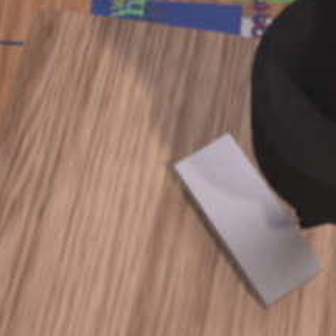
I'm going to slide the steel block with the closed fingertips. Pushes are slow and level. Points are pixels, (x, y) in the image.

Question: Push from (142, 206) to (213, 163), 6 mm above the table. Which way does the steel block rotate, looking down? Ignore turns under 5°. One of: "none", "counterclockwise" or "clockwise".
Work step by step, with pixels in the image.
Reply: In the image, it goes mostly right.
The center of mass is at (247, 223).
The push's line passes above the center of mass.
Pushing right, above the center of mass, turns it clockwise.
Answer: clockwise
